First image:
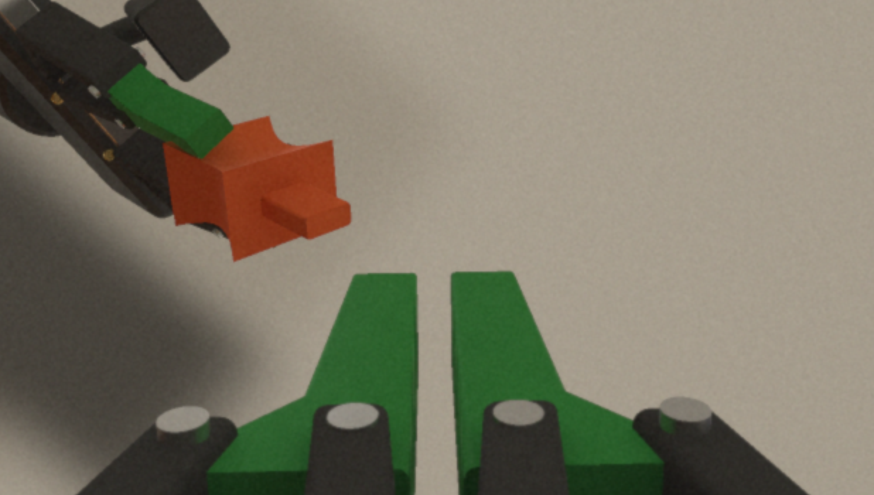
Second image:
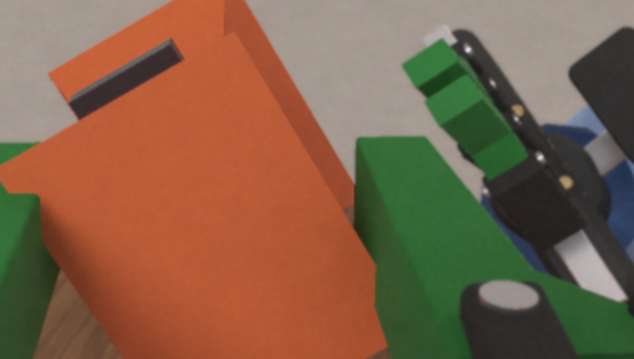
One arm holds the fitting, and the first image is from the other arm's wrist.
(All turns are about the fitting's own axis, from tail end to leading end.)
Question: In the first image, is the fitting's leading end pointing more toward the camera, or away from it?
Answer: toward
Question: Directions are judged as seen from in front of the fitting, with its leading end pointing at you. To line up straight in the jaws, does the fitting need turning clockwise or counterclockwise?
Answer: counterclockwise
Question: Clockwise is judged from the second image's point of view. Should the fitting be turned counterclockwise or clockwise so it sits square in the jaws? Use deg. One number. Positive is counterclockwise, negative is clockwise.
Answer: -30
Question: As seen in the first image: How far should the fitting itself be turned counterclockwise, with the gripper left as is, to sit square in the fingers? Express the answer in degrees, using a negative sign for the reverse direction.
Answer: 30
